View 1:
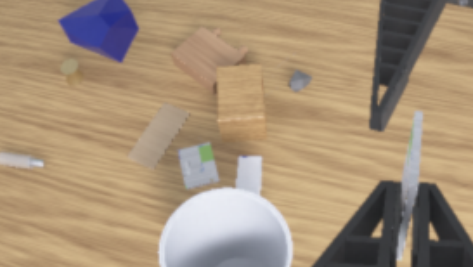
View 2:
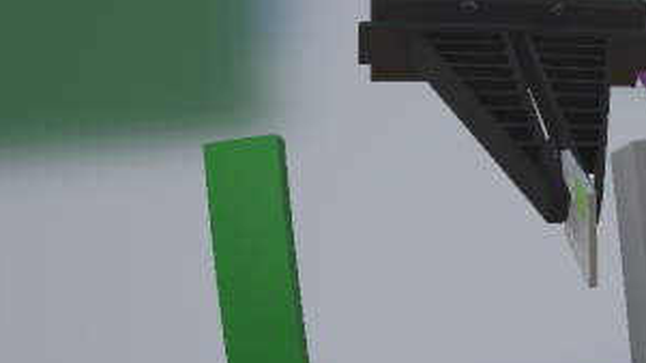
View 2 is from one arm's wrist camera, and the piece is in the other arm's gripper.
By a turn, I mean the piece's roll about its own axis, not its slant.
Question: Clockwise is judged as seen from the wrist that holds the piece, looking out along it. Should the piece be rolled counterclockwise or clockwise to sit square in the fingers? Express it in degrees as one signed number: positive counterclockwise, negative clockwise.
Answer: 7
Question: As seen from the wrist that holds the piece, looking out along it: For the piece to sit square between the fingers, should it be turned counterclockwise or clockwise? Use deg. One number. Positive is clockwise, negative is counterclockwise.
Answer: -7
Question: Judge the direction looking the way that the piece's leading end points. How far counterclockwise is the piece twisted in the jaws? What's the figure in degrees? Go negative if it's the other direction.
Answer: -7
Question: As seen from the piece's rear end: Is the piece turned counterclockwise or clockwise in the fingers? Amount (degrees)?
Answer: 7 degrees clockwise
